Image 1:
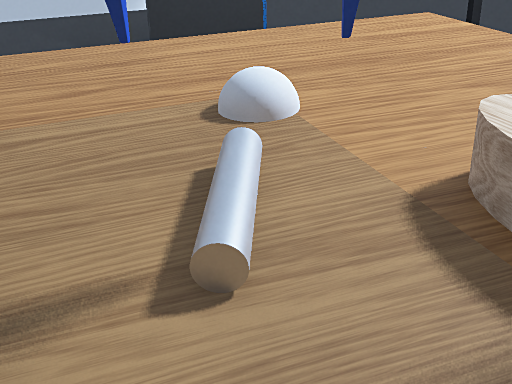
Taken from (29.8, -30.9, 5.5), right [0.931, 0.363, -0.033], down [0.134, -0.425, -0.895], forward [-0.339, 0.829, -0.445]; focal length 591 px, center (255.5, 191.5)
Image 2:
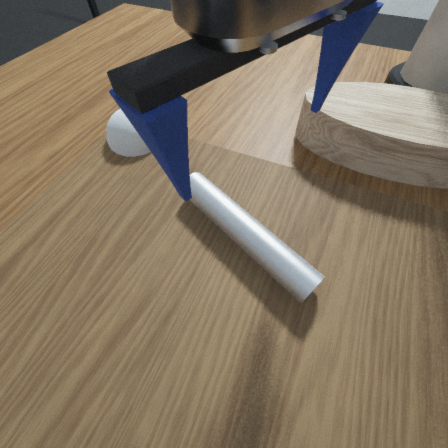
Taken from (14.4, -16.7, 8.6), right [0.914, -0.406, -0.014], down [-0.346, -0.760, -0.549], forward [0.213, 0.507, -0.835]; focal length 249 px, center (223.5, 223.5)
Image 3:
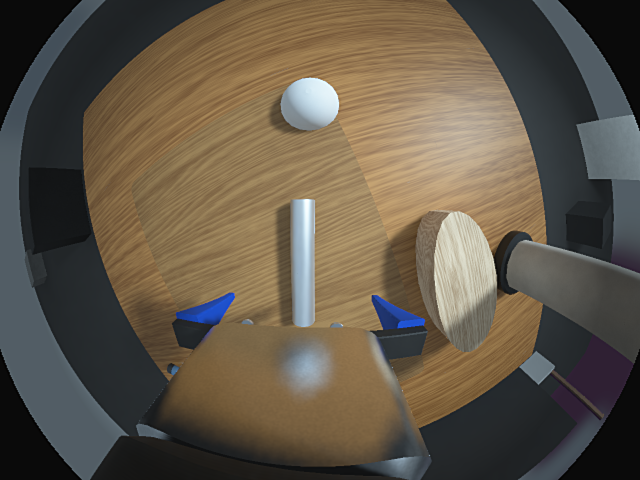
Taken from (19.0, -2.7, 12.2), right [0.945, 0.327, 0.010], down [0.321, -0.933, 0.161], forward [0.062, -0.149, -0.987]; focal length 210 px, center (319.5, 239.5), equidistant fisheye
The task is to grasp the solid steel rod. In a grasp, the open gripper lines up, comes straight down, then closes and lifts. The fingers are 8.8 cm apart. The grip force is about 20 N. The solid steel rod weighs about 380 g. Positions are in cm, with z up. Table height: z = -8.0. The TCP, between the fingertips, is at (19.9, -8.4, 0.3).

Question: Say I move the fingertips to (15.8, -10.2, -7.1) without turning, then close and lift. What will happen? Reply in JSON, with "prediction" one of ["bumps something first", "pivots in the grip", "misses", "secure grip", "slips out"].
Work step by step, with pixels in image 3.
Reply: Open fingertips: (222, 267) and (306, 270)
Their height above the table: 0.9 cm
Way in: a finger hits the solid steel rod at (306, 272).
Answer: {"prediction": "bumps something first"}
